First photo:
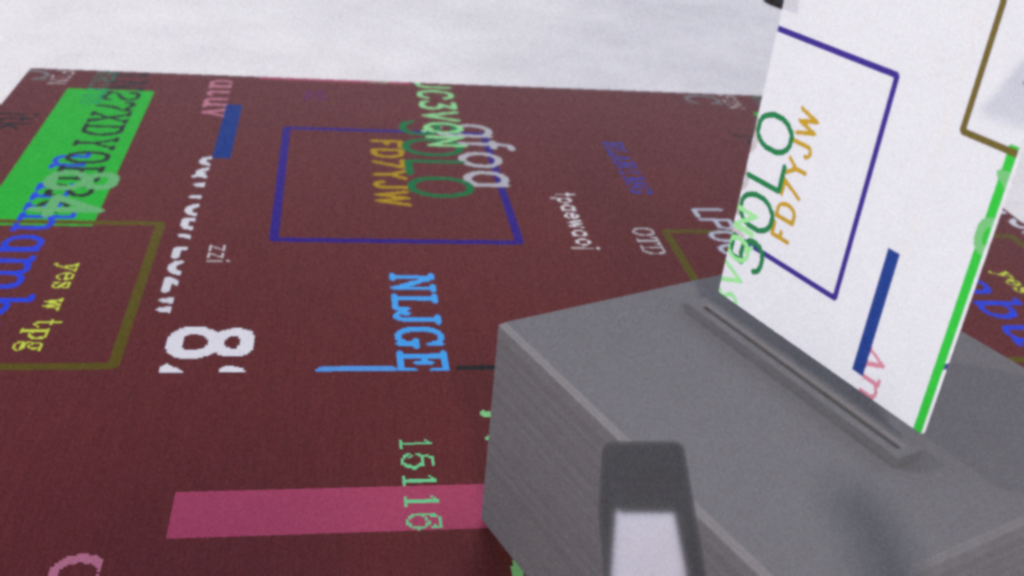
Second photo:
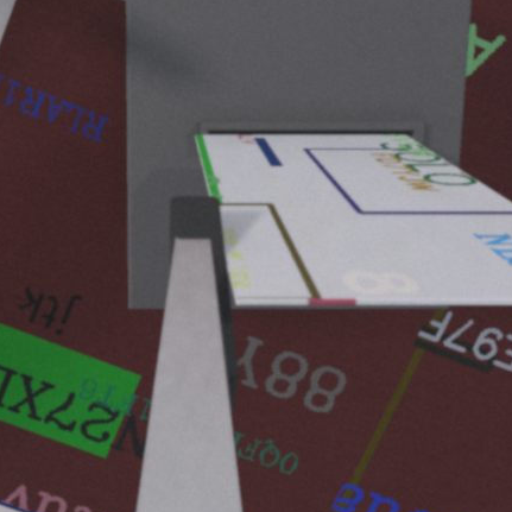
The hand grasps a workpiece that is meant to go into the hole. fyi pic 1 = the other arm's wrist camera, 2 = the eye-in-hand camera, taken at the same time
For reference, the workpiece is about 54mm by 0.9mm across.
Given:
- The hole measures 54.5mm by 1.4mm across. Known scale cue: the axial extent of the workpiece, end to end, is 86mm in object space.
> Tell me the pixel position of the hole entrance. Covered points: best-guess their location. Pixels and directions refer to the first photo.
(792, 368)
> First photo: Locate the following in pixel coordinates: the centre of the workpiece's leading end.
(811, 356)
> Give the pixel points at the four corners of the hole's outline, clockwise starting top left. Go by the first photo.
(704, 307), (709, 306), (898, 441), (892, 443)
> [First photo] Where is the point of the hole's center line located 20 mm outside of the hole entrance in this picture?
(814, 278)
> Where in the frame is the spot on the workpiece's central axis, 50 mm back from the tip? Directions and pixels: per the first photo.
(881, 104)
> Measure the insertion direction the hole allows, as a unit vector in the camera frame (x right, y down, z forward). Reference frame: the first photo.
[-0.09, 0.88, 0.47]
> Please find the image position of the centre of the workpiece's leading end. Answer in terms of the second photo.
(300, 136)
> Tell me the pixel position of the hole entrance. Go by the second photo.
(311, 134)
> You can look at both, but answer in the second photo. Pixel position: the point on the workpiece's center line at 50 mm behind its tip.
(361, 204)
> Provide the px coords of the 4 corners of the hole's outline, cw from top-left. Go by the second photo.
(212, 131), (410, 131), (410, 136), (212, 136)
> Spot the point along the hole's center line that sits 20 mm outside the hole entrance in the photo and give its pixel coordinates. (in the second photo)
(331, 152)
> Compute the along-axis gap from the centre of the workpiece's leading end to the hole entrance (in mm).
5 mm
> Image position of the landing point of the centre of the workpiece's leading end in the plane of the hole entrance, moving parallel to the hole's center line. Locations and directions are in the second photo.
(296, 132)
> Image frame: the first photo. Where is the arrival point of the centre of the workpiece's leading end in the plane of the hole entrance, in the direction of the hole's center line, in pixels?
(805, 379)
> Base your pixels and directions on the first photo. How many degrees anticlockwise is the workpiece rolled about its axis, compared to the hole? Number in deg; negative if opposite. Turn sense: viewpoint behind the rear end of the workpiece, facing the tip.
0
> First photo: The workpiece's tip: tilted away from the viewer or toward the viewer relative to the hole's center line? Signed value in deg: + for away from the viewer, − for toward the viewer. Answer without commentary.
-1
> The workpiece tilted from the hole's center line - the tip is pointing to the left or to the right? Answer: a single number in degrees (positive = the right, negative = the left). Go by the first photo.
-1
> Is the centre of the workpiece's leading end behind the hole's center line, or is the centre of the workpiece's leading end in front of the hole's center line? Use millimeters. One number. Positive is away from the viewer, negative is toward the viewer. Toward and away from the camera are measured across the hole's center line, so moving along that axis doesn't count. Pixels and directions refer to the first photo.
-3
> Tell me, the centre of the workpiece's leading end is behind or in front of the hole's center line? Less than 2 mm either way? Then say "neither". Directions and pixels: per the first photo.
In front
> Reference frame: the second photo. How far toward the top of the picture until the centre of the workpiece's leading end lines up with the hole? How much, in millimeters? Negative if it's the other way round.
-1
